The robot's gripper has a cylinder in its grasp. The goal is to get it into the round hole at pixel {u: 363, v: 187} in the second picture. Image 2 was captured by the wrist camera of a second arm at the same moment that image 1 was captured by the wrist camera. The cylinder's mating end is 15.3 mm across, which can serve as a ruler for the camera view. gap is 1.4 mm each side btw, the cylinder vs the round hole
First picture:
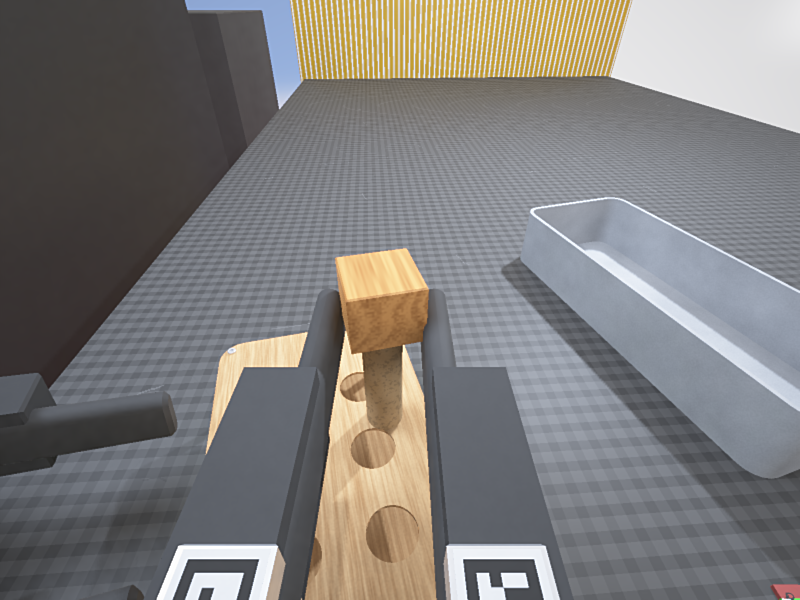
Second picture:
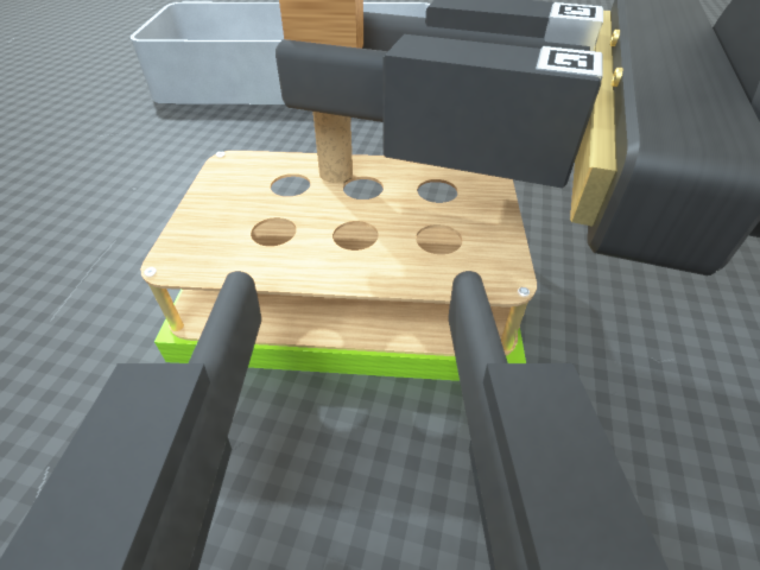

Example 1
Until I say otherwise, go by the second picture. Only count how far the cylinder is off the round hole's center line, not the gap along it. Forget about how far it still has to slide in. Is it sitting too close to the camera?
No

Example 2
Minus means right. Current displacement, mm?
11.9 mm
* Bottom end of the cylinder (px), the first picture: [384, 414]
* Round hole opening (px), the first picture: [373, 447]
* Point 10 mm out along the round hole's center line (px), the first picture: [372, 433]
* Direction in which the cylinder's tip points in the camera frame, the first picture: [0.00, 0.79, 0.61]
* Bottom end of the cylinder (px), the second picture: [336, 173]
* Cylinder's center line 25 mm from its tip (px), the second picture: [332, 120]
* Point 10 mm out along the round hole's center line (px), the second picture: [362, 167]
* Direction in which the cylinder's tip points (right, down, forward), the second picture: [0.00, 0.70, 0.72]
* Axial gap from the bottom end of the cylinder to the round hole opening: 0.19 cm
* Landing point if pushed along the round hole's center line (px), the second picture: [336, 176]
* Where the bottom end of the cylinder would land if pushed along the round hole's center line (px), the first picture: [384, 416]
